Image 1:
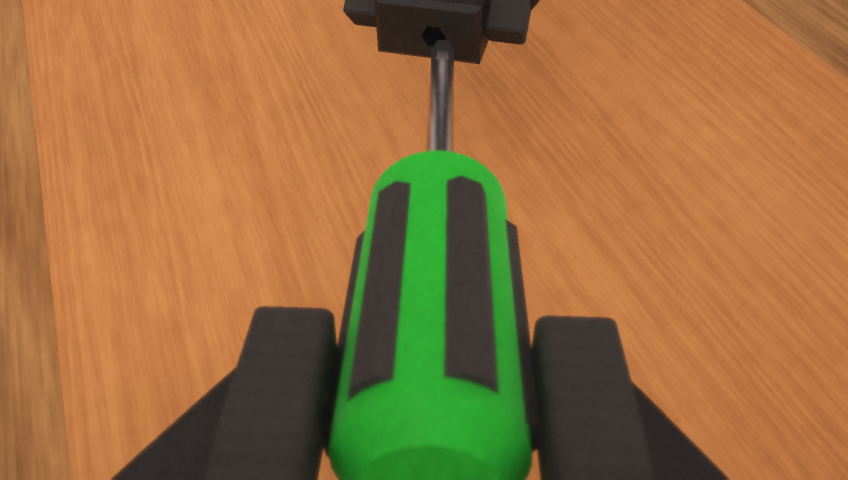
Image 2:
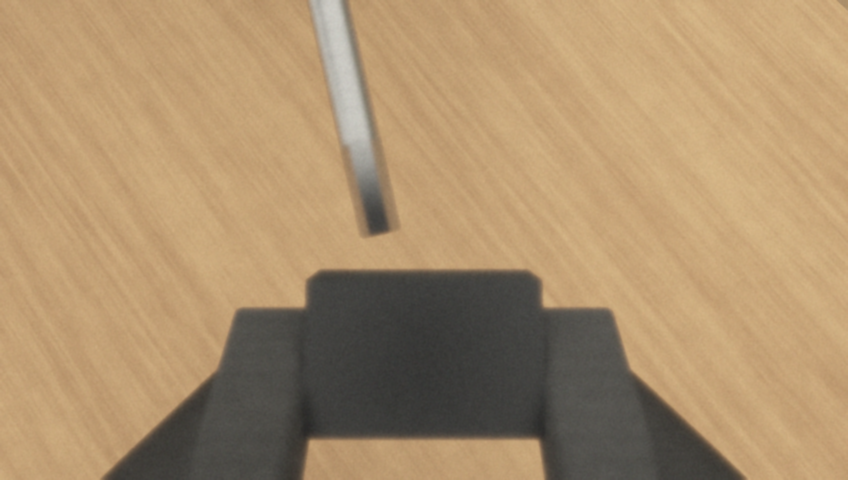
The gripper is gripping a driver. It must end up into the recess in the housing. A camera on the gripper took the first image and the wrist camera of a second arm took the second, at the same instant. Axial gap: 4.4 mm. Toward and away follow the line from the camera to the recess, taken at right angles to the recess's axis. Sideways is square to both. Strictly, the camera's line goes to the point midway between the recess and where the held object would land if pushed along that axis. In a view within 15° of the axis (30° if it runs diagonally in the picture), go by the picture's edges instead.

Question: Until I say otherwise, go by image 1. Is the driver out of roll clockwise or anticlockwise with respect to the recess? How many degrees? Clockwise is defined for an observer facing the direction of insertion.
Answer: 1° clockwise
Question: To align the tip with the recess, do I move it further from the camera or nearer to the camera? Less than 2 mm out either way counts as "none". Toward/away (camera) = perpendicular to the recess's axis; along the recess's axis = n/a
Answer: none
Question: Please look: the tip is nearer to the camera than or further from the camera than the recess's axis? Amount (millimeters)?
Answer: 1.4 mm nearer
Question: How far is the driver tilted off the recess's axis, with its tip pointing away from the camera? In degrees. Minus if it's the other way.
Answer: 13
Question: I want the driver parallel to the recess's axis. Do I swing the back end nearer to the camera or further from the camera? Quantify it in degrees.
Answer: 13° further
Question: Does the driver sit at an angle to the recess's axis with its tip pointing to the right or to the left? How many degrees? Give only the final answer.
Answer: 9° left
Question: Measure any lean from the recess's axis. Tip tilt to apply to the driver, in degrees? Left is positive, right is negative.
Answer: -9°
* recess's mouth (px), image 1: x=433, y=36
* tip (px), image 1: x=442, y=48
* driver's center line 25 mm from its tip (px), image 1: x=441, y=105
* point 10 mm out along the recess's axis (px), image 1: x=421, y=62
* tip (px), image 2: x=381, y=234
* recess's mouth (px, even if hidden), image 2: x=409, y=275
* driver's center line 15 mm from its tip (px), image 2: x=350, y=98
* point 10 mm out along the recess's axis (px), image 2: x=410, y=184
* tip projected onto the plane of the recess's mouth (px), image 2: x=380, y=275
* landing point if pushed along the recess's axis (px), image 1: x=447, y=37
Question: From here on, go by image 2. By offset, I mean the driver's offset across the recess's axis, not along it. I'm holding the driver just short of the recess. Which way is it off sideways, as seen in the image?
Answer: Left.
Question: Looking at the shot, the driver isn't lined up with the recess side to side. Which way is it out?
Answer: Left
